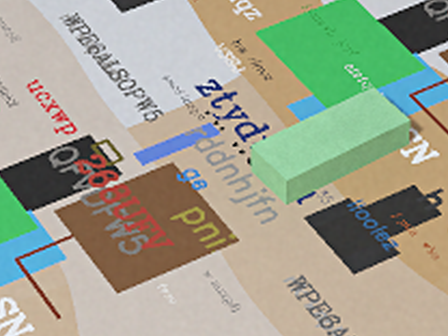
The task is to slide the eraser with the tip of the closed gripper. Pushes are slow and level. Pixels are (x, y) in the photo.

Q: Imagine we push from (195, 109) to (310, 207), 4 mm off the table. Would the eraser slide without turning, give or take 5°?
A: No
